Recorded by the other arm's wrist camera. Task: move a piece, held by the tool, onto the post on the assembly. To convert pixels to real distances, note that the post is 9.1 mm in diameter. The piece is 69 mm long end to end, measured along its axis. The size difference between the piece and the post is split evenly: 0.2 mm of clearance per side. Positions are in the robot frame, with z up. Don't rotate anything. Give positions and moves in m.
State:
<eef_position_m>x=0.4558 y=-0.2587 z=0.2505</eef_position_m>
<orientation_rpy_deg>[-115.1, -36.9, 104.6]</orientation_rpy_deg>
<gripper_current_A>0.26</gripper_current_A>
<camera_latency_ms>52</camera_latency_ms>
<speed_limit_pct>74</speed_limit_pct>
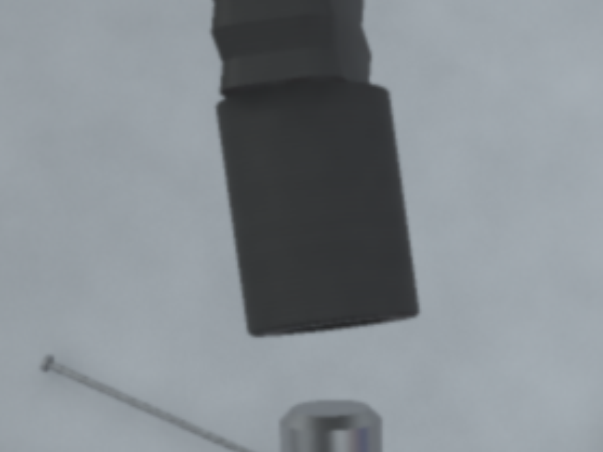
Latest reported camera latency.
52 ms
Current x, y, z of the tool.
x=0.4558 y=-0.2587 z=0.2505
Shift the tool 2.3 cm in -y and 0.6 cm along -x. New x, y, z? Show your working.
Now at x=0.4558 y=-0.2587 z=0.2505
Move by x=-0.0060 y=-0.0230 z=0.0000
x: 0.4558 - 0.0060 = 0.4498
y: -0.2587 - 0.0230 = -0.2817
z: 0.2505 + 0.0000 = 0.2505
Final answer: x=0.4498 y=-0.2817 z=0.2505
